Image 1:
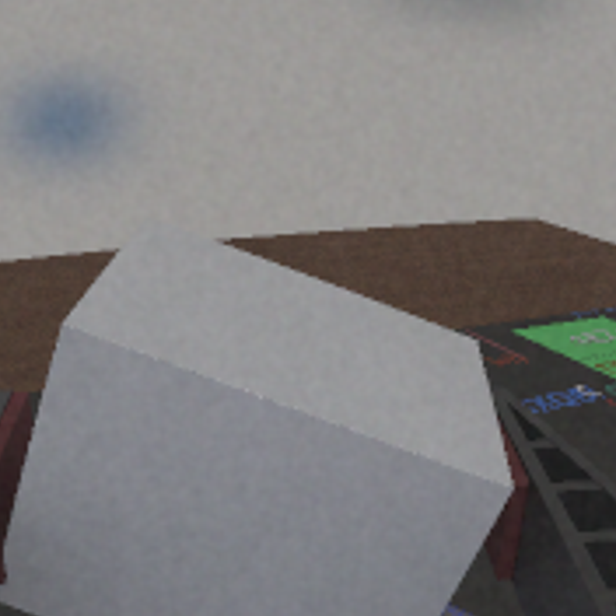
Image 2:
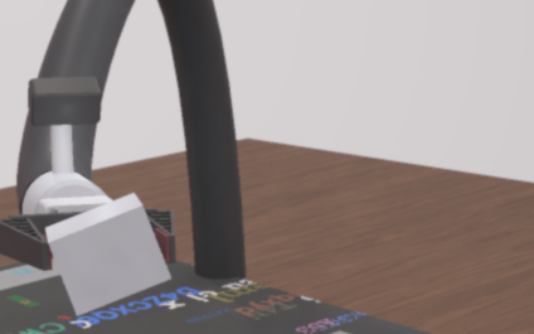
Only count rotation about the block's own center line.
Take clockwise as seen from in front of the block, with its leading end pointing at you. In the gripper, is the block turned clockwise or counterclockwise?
Counterclockwise

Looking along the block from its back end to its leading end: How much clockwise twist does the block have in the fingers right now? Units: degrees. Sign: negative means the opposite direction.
20

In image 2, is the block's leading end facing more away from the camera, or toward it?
Toward
